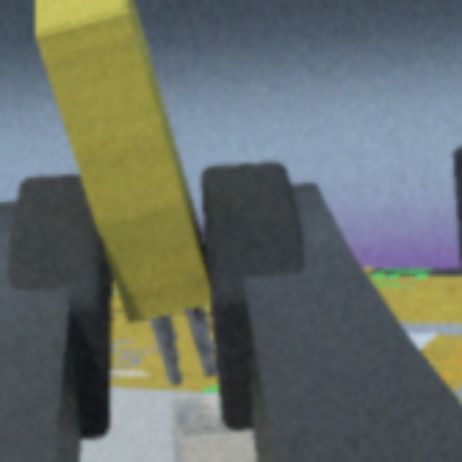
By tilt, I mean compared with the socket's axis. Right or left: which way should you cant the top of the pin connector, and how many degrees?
Right, 11 degrees
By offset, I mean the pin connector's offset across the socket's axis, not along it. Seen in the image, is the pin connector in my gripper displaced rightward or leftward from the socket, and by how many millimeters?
Leftward, 2.3 mm
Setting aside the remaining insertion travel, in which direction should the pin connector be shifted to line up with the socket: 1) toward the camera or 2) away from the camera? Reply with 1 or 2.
1
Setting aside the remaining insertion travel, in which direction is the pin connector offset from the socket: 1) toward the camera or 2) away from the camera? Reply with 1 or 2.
2
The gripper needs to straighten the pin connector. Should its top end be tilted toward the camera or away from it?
away
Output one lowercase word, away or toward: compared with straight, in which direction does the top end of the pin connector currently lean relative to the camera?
toward
